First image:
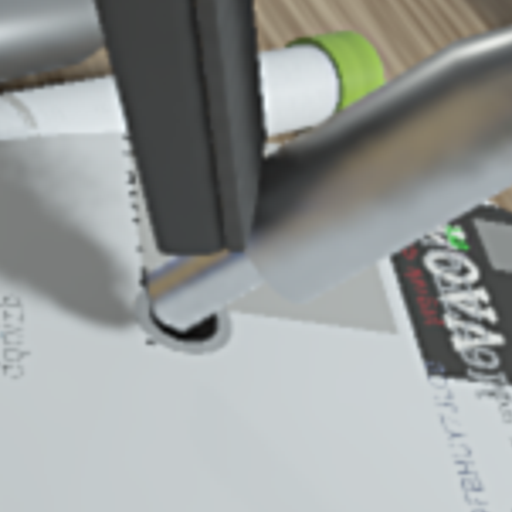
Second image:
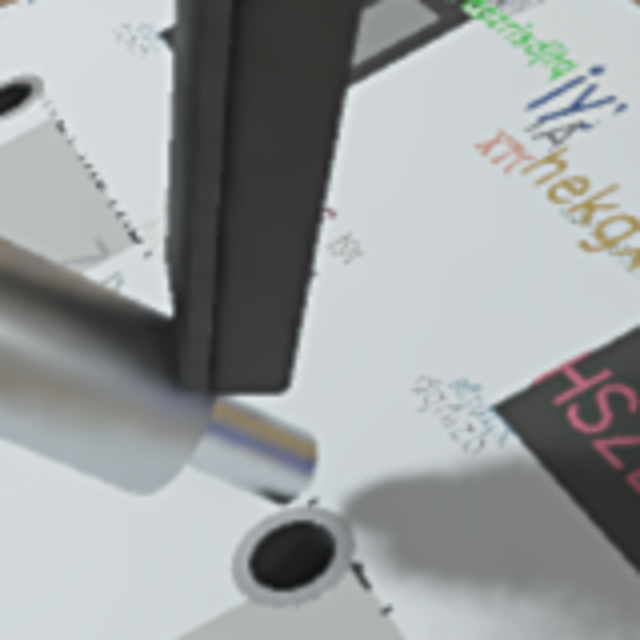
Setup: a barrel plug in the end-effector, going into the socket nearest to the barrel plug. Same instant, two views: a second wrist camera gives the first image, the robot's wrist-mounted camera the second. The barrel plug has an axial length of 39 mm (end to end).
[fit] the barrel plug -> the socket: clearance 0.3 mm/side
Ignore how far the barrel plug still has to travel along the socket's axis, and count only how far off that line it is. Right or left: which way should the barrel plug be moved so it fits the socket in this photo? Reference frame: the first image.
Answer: right
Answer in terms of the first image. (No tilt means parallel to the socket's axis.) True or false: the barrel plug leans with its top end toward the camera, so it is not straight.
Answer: False
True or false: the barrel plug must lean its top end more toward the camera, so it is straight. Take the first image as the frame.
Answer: True
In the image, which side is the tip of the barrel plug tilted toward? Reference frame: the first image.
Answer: Left
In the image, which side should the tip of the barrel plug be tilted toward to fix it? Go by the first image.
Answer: Right
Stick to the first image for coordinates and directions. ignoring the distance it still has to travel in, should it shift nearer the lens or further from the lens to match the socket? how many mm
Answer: further from the lens, 3.7 mm
